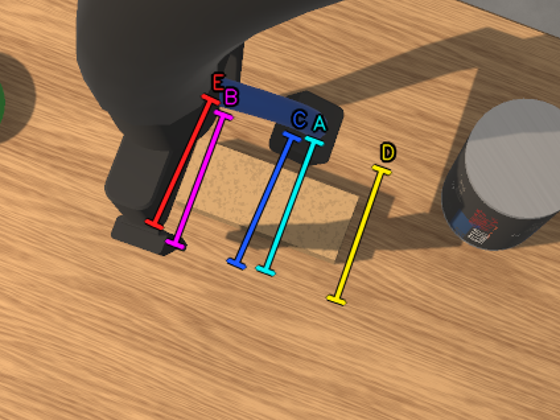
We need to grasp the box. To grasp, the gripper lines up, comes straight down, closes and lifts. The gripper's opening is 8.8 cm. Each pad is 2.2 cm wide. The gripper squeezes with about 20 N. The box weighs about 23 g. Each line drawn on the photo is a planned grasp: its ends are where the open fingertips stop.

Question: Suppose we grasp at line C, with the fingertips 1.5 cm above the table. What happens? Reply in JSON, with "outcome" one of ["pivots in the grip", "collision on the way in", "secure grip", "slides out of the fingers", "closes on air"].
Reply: {"outcome": "secure grip"}
